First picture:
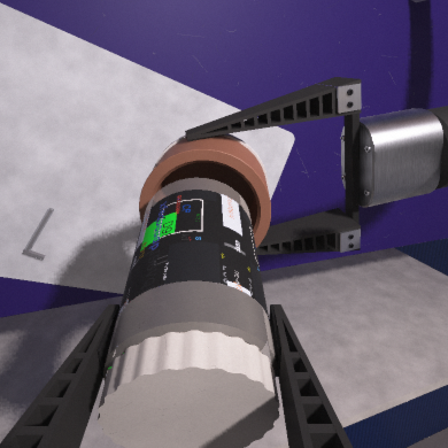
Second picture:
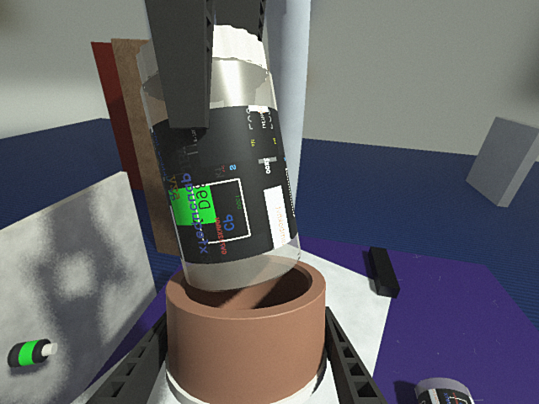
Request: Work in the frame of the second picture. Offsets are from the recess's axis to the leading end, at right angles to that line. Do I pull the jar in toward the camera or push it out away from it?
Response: Pull it in toward the camera, 4.4 mm.

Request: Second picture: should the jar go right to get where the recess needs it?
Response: yes

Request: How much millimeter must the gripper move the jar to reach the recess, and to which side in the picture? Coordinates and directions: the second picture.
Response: 1.5 mm to the right

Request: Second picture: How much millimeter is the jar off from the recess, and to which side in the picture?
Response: 1.5 mm to the left

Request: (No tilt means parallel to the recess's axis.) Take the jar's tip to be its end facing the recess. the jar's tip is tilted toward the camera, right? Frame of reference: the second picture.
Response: no

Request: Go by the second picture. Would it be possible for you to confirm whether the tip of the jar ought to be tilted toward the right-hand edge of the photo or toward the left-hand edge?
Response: It ought to be tilted toward the left-hand edge.

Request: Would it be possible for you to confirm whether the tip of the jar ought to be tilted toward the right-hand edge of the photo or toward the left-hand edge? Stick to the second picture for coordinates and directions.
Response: It ought to be tilted toward the left-hand edge.
